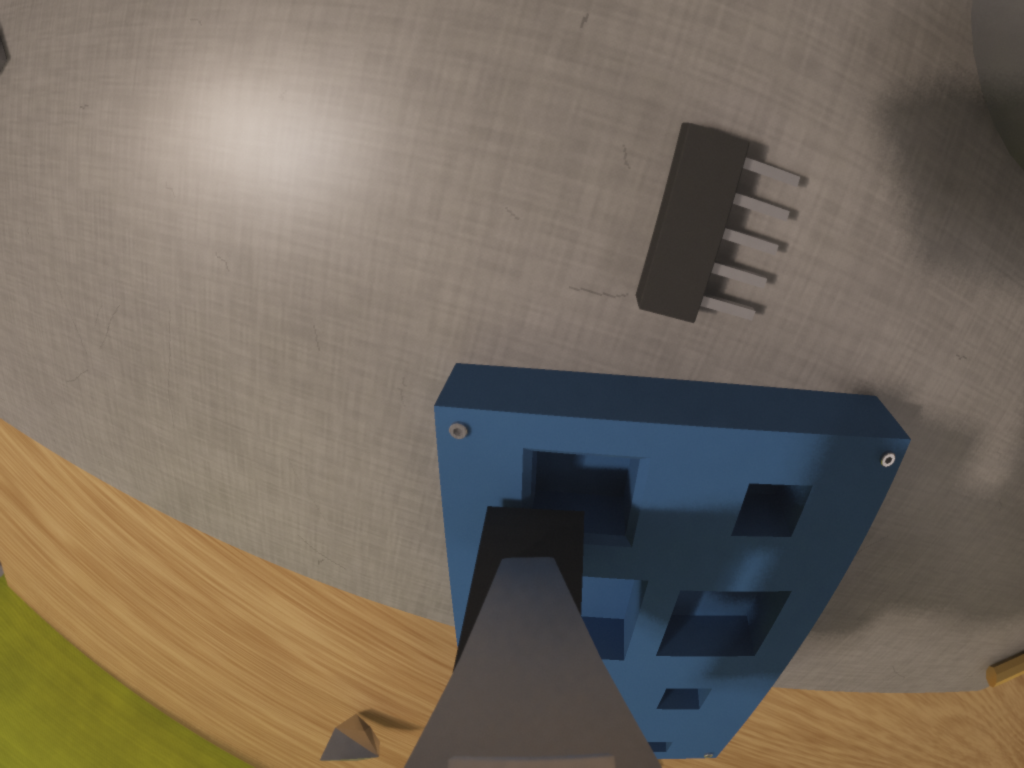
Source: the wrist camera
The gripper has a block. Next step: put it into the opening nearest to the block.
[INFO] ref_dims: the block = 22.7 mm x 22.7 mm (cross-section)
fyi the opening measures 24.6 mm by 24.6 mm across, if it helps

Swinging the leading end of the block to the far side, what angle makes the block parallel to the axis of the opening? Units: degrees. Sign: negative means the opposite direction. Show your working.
If it were straight, the block would be seen about 45° from end-on
It's seen about 50° from end-on
Its tail end leans 50 - 45 = 5° to the far side, so its leading end points to the near side
Final answer: 5
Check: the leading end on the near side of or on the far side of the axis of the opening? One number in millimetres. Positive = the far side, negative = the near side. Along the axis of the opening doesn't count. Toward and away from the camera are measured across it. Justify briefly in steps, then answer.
Leading end at (535, 538), opening at (581, 501)
Gap along the axis ≈ 2.2 mm
Pushed straight in, it lands at (536, 532)
Its miss has a component of 35.0 px to the far side
Scale that way ≈ 2.98 px/mm
Offset = 35.0 / 2.98 = 11.7 mm
Final answer: 11.7
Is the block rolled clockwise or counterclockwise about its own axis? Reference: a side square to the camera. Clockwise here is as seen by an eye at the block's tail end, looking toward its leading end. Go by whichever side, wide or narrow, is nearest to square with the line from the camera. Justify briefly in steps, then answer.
Across its leading end, its midline runs from (492, 535) to (579, 540)
Square to the camera, that would run from (492, 533) to (579, 542)
So it's rolled about 4° counterclockwise
Final answer: Counterclockwise
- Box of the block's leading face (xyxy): [489, 506, 582, 567]
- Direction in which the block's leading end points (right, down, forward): [0.12, -0.54, 0.83]
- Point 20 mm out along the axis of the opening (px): (578, 563)
